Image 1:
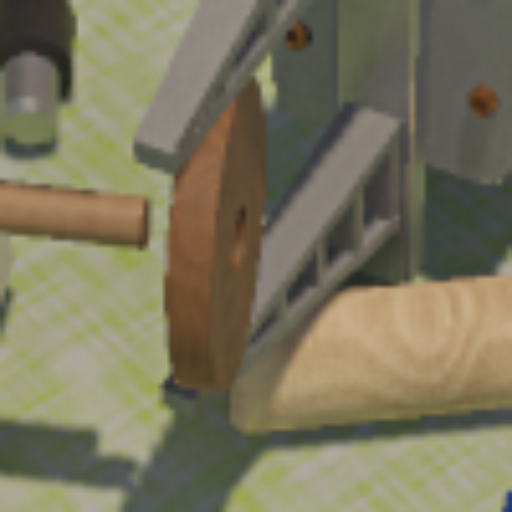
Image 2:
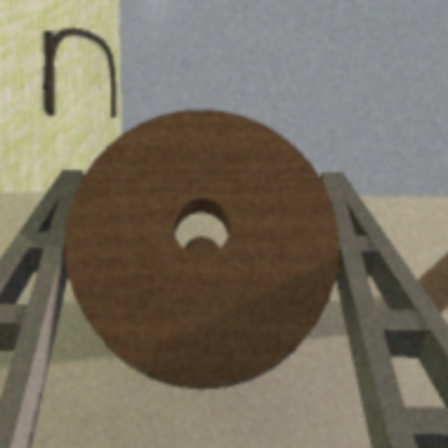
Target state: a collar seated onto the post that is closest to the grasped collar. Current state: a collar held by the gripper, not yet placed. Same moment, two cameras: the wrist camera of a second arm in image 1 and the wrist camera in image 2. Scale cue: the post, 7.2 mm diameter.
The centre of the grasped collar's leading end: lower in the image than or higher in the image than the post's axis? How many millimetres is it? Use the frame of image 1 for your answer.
0 mm

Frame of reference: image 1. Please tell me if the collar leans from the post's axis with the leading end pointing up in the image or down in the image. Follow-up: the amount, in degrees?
0°

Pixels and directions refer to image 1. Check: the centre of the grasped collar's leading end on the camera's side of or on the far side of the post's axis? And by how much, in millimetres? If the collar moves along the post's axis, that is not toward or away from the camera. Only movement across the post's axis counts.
0 mm
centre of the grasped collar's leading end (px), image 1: [195, 232]
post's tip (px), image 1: [146, 223]
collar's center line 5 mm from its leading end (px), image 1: [230, 237]
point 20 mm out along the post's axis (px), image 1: [284, 239]
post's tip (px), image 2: [201, 256]
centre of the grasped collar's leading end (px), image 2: [201, 239]
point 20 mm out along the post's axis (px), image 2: [202, 212]
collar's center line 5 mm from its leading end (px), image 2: [201, 228]
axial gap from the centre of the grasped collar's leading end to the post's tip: 7 mm
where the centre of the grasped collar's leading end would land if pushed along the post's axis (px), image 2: [201, 253]
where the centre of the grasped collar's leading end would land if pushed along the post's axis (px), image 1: [145, 227]
